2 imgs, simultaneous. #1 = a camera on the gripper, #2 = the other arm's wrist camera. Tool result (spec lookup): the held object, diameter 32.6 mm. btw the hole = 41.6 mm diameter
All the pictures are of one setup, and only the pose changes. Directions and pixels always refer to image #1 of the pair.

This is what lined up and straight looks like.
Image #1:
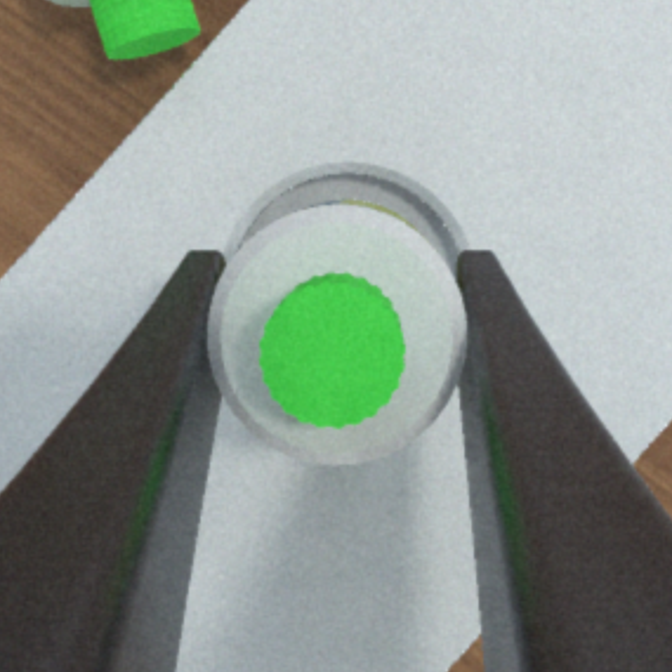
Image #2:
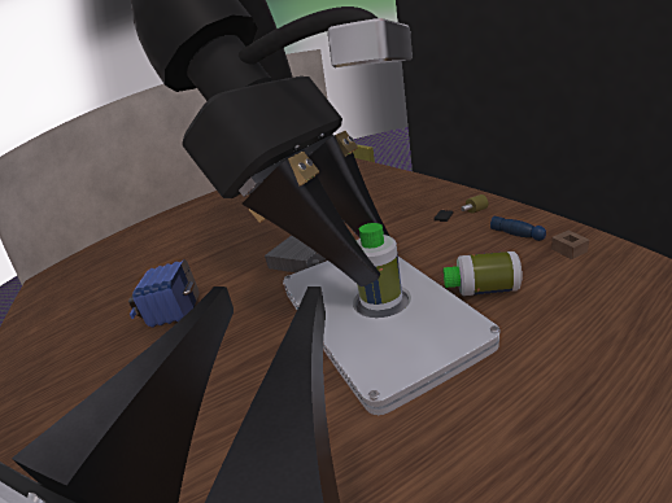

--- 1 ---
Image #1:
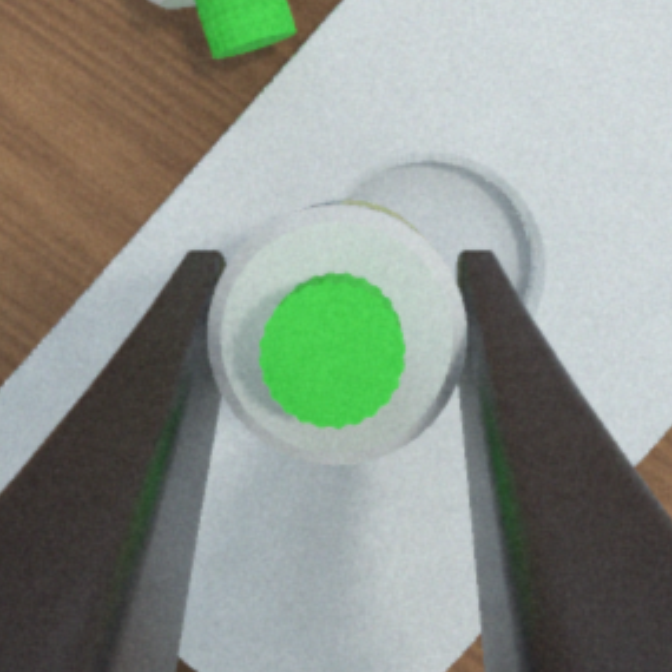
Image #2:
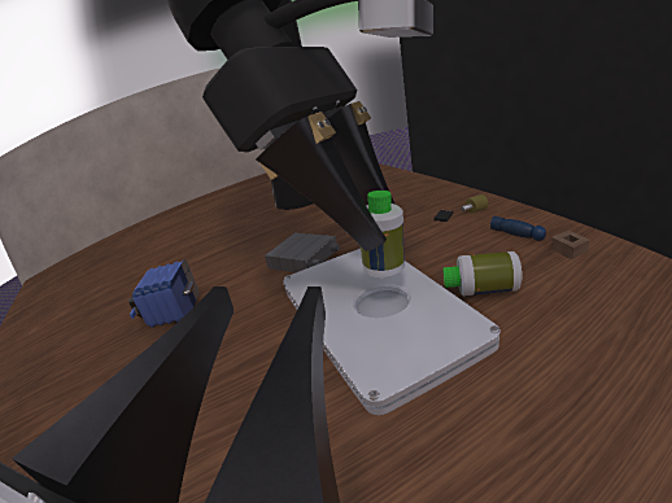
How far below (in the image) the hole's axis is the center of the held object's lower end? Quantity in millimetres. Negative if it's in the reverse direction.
1.1

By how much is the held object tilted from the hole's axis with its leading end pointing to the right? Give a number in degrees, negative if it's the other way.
1.0

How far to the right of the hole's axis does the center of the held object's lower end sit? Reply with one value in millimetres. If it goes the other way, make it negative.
-15.5
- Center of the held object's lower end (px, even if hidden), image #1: (347, 292)
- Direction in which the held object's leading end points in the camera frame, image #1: [0.00, 0.00, 1.00]

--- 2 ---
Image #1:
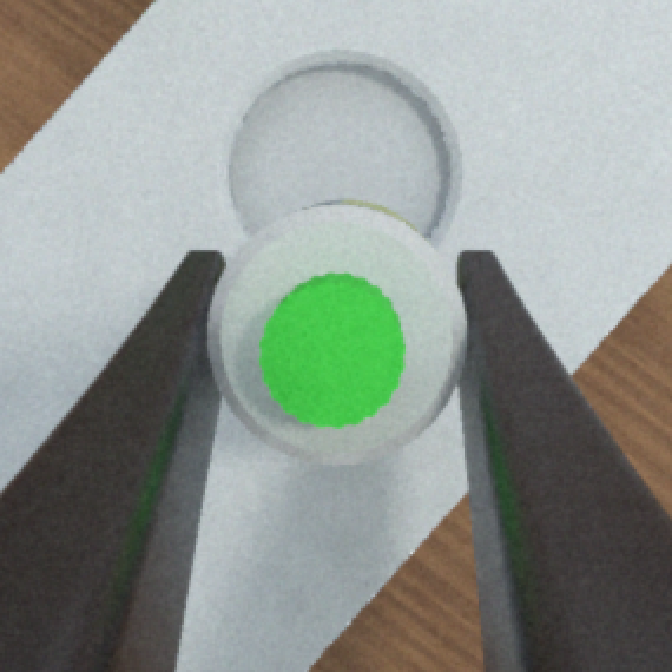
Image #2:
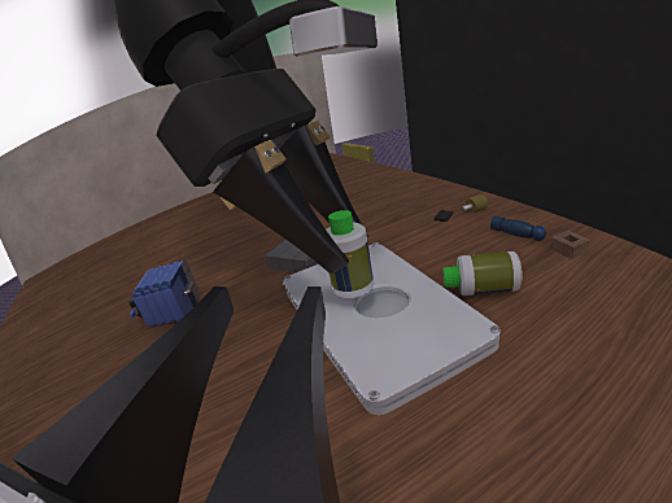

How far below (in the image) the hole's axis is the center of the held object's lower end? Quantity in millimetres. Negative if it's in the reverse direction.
21.0

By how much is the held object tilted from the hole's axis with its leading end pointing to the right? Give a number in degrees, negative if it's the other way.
0.0

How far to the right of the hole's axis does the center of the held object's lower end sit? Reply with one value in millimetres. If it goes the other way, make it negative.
1.8
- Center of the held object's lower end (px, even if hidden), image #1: (347, 292)
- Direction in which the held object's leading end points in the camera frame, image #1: [0.00, 0.00, 1.00]

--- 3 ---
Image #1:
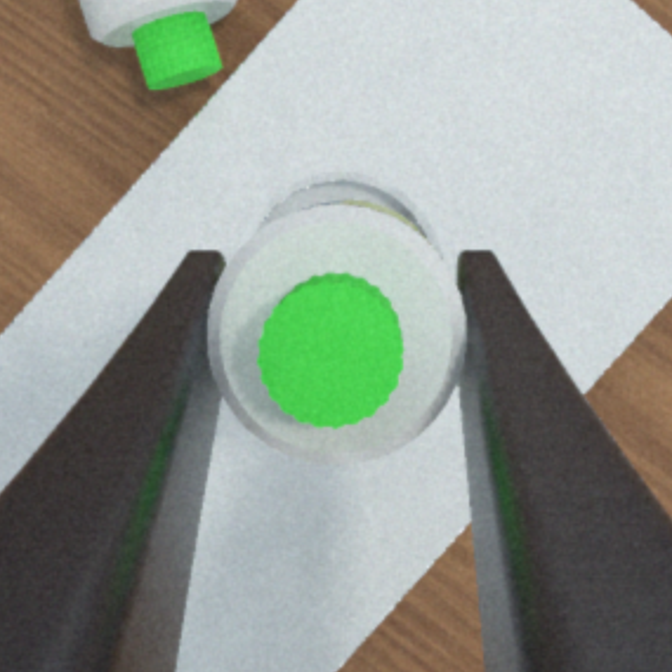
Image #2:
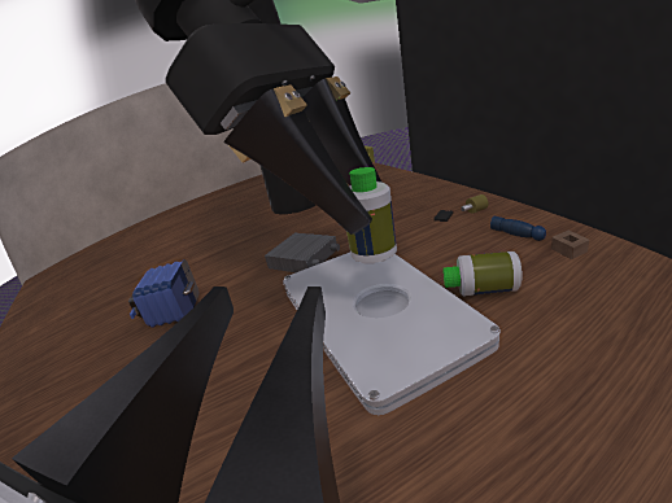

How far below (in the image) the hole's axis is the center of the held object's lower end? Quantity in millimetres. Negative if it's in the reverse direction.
-1.1

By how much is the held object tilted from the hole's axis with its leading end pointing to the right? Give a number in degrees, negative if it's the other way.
0.4

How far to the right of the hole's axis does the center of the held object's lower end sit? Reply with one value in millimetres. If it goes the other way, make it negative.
3.1
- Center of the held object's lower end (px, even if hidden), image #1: (349, 292)
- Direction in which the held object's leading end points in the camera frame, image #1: [0.01, 0.00, 1.00]

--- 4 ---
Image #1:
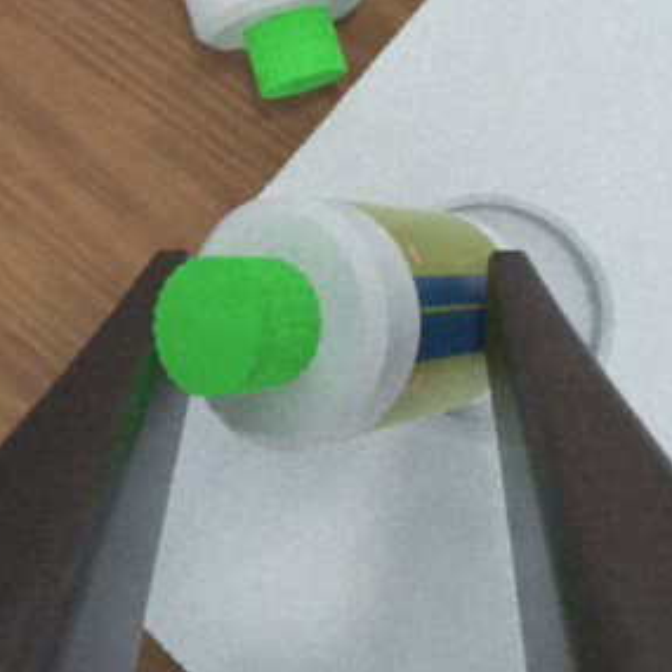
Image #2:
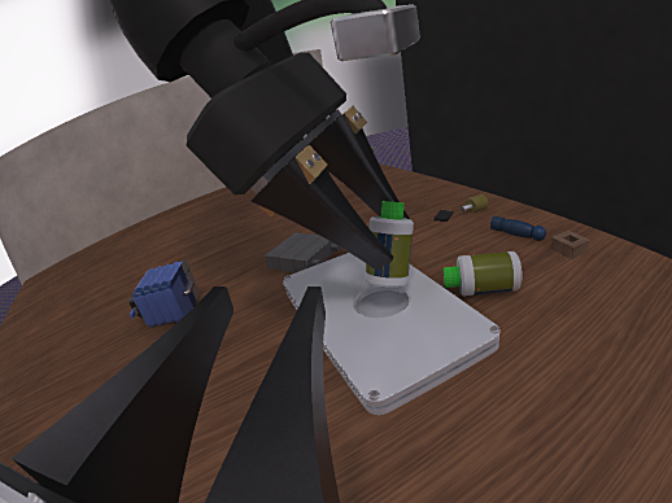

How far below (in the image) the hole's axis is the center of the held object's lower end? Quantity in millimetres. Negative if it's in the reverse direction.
-3.4

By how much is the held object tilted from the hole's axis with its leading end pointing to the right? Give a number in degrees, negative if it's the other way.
20.6

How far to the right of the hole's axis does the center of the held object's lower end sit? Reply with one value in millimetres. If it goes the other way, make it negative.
-5.8
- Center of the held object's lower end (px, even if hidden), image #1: (445, 308)
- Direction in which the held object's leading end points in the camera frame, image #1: [0.52, 0.08, 0.85]

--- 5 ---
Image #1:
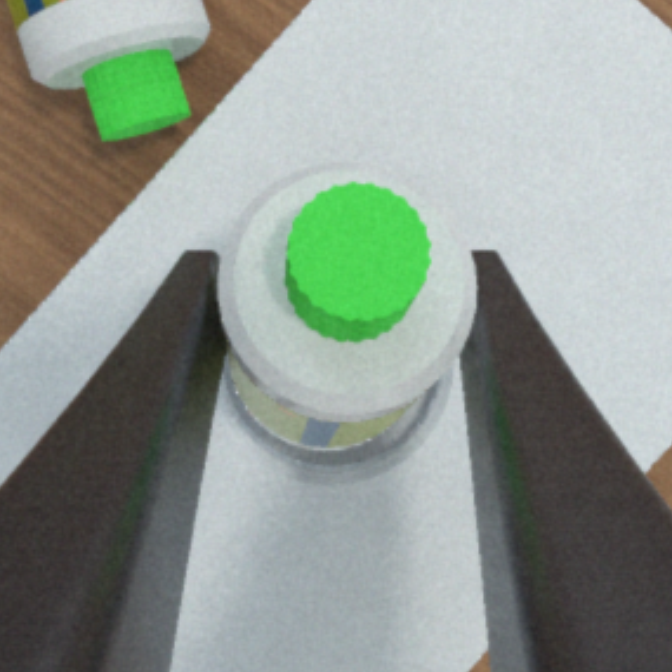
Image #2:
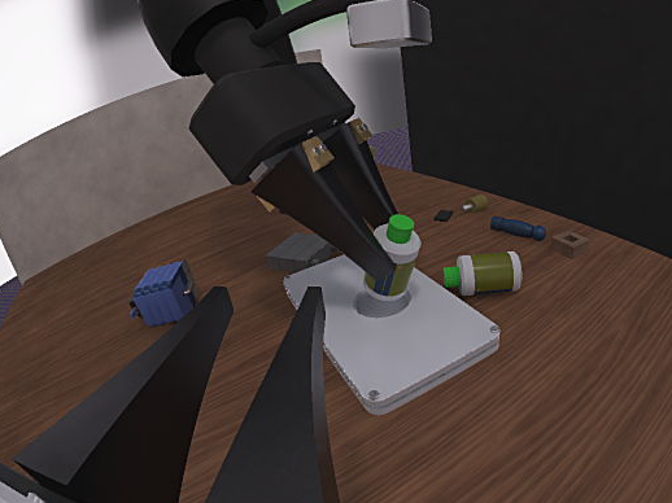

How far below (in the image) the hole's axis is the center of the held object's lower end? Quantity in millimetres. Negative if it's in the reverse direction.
-3.7

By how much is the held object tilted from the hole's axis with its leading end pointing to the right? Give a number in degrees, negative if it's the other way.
-6.3

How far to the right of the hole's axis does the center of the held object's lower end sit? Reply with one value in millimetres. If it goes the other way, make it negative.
-0.2
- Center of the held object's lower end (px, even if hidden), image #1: (325, 353)
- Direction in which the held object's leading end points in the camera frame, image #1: [-0.11, 0.35, 0.93]
